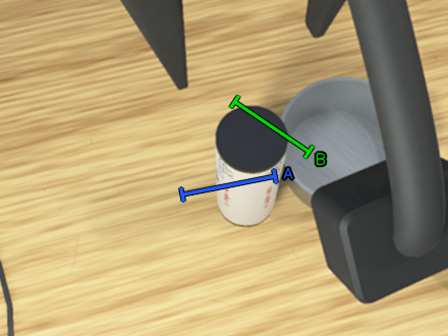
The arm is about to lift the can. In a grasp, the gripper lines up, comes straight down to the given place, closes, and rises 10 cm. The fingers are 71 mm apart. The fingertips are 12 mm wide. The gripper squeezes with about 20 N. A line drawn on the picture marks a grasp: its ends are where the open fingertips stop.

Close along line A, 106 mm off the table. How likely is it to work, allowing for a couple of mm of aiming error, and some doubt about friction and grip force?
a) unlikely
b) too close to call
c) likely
a
